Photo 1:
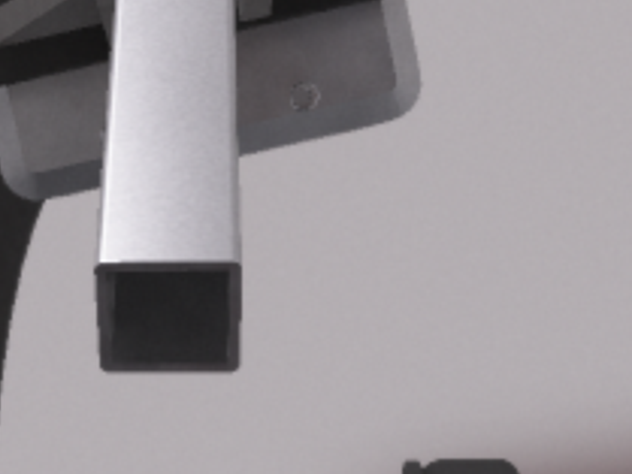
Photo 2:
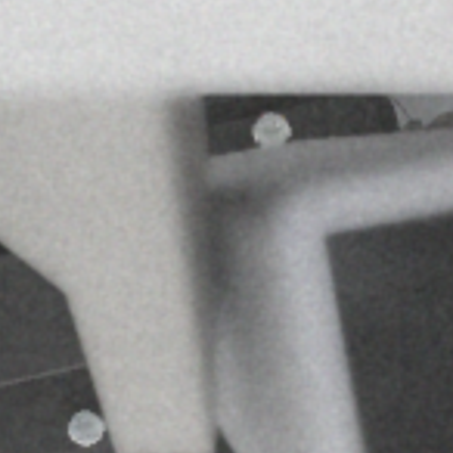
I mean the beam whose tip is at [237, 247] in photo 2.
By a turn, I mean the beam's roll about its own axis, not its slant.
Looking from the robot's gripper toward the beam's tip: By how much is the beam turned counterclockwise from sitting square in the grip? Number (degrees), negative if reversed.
+10
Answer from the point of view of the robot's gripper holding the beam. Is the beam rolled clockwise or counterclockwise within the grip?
counterclockwise
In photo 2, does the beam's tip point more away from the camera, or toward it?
away
